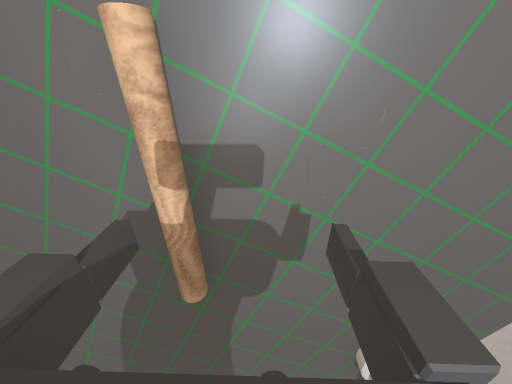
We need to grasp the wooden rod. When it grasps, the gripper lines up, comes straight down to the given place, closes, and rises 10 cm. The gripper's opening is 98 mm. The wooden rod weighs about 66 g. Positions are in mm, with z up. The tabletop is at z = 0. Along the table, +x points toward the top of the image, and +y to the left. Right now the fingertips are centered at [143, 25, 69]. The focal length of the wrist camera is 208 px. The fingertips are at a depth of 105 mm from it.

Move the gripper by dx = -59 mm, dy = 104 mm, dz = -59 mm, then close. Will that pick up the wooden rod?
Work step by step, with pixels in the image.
Open fingertips: [73, 243] and [181, 245]
Their height above the table: 10 mm
Way in: a finger hits the wooden rod at [181, 265].
Answer: No.

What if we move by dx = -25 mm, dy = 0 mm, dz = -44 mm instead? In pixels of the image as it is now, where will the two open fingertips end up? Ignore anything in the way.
[175, 222] and [306, 225]

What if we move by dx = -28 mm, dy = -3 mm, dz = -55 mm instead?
[184, 218] and [307, 221]

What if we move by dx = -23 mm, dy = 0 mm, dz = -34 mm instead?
[169, 228] and [309, 231]

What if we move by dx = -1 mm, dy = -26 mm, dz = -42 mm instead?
[205, 197] and [349, 199]

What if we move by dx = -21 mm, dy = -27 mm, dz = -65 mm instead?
[216, 205] and [334, 207]

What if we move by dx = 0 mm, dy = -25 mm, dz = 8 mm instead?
[178, 245] and [388, 250]

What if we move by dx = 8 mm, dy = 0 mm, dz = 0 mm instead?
[130, 221] and [331, 225]

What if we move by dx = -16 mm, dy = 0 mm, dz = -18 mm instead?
[157, 236] and [316, 239]
